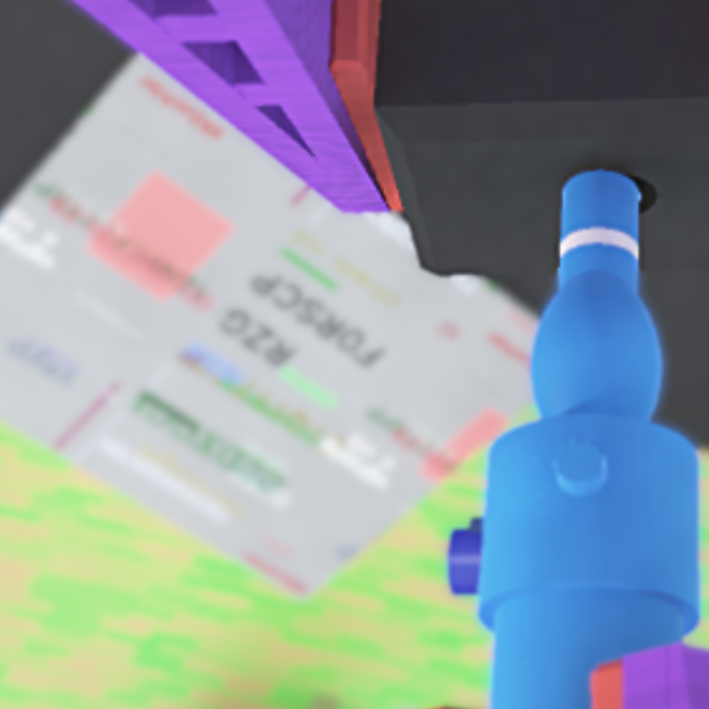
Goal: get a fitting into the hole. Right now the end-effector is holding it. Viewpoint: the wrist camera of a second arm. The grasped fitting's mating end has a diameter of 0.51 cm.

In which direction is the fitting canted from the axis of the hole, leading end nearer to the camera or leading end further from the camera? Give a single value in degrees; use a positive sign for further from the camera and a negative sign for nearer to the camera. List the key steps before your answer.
If it were straight, the fitting would be seen about 58° from end-on
It's seen about 56° from end-on
Its back end leans 58 - 56 = 2° nearer to the camera, so its leading end points further from the camera
So: 2
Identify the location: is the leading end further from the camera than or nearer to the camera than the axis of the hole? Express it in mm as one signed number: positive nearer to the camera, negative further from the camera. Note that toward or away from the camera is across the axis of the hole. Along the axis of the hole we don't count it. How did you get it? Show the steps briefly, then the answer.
Leading end at (600, 191), hole at (615, 196)
Gap along the axis ≈ 1.3 mm
Pushed straight in, it lands at (600, 174)
Its miss has a component of 22.2 px nearer to the camera
Scale that way ≈ 7.87 px/mm
Offset = 22.2 / 7.87 = 2.8 mm
So: 2.8
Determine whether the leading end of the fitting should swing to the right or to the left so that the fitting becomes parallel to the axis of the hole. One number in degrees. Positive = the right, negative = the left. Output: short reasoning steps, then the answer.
Leading end at (600, 191)
30 mm back along its center line: (589, 625)
If it were straight, that would be at (606, 629)
The difference has a component of 17.4 px to the left
At about 17.34 px/mm, that's 17.4 / 17.34 = 1.0 mm
Its back end leans asin(1.0 / 30) = 2° that way, so its leading end points to the right
So: -2
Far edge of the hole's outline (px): (615, 218)
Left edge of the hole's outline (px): (572, 197)
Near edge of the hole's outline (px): (614, 173)
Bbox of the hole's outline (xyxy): [573, 173, 656, 218]
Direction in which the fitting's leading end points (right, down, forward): [0.01, -0.87, 0.50]
